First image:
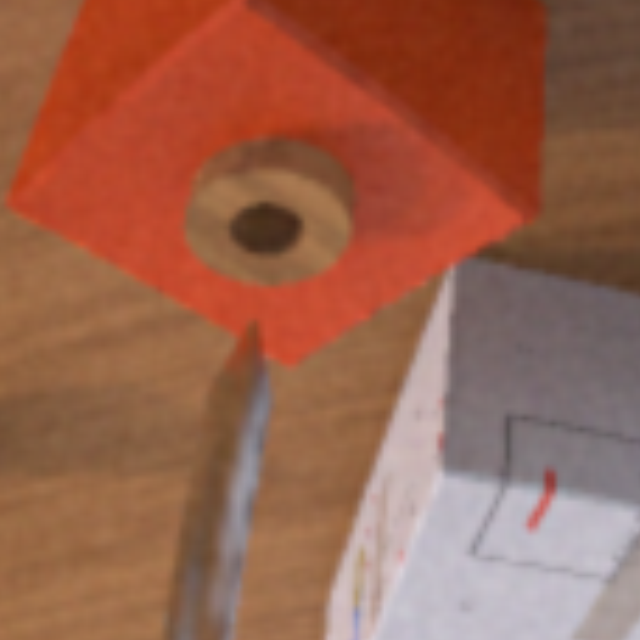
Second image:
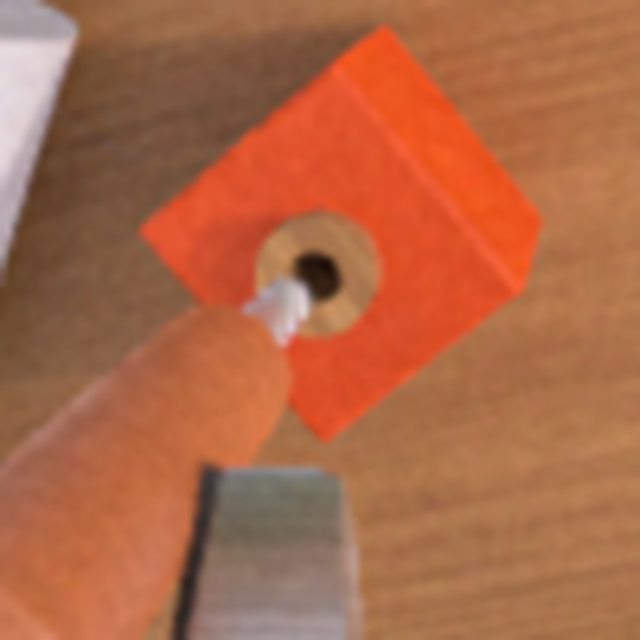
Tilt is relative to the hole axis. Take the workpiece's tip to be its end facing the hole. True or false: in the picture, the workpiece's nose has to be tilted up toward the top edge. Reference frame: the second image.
True

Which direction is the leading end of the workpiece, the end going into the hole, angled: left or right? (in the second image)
left

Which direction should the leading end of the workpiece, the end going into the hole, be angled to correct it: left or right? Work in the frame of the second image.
right

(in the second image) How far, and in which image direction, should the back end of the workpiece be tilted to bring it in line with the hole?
4° to the left

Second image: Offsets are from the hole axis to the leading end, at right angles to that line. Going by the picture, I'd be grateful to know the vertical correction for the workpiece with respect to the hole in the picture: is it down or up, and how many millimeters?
Down, 1.2 mm
